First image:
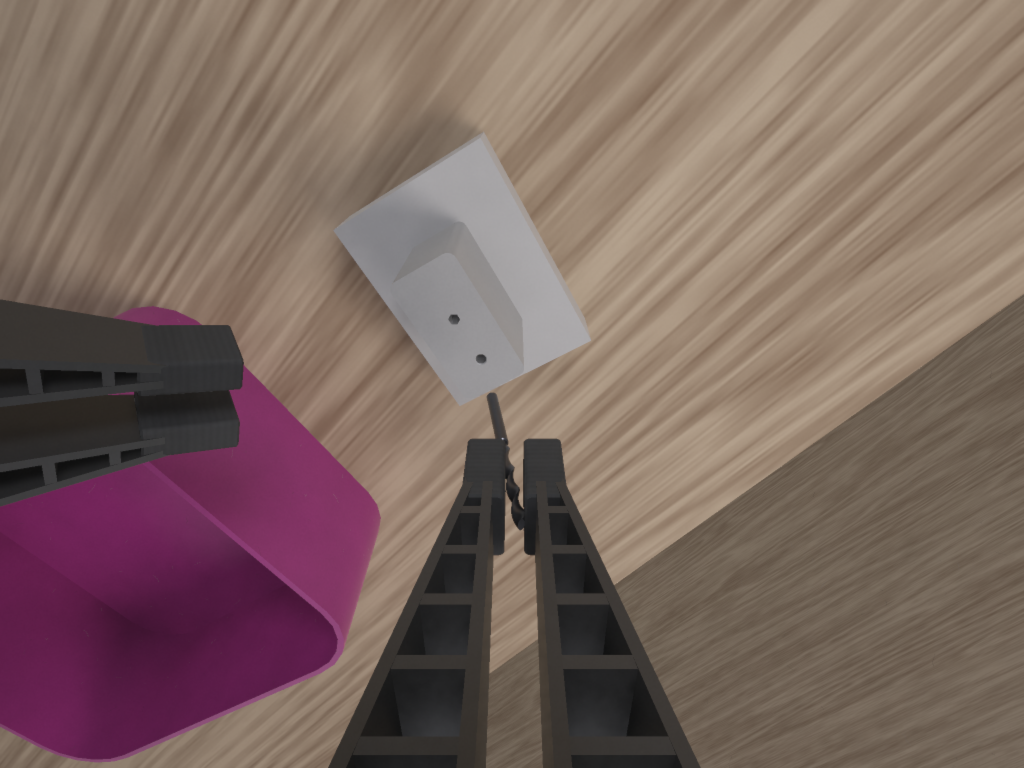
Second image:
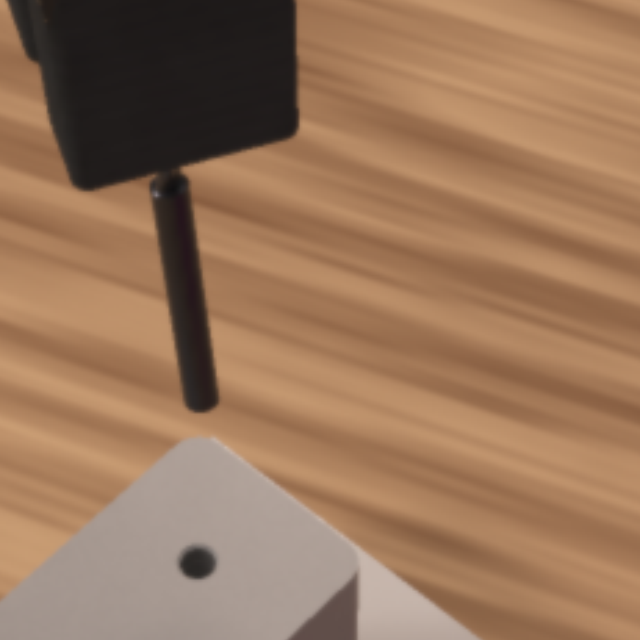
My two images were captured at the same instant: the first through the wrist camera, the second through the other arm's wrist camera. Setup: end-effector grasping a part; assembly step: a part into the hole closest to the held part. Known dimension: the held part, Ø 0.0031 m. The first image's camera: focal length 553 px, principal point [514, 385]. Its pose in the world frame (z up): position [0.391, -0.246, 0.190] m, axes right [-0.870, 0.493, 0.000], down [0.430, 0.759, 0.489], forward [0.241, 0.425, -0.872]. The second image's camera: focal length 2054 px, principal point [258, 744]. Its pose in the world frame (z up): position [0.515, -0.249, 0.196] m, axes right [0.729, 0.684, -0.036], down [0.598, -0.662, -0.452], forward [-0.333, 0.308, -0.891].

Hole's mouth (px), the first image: [480, 359]
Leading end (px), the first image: [491, 396]
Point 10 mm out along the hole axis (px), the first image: [479, 374]
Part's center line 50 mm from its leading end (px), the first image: [519, 516]
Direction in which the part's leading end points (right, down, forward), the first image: [-0.15, -0.48, 0.86]
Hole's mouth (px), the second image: [197, 562]
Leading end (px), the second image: [202, 402]
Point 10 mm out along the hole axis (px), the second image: [190, 501]
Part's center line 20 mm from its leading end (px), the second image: [174, 218]
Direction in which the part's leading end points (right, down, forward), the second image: [0.08, 0.57, 0.82]
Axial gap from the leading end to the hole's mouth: 18 mm
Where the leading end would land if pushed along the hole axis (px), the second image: [213, 519]
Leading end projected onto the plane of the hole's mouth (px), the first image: [493, 367]
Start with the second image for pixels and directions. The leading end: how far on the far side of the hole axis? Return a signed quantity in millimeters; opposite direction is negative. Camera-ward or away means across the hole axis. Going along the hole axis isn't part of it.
+4
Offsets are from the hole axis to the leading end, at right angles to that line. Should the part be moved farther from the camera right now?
No
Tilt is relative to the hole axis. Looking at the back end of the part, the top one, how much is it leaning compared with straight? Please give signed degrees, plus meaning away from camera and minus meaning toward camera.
+8°
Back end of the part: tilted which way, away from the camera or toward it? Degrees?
Away from the camera, 8°
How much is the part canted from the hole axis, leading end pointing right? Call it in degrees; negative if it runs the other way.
+2
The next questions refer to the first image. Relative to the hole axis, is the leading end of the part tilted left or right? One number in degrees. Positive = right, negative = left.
-8
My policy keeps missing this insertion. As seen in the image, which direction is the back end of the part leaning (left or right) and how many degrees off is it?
Right, 8 degrees
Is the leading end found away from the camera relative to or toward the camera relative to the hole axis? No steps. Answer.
Away
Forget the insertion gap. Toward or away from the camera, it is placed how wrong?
Too far away from the camera
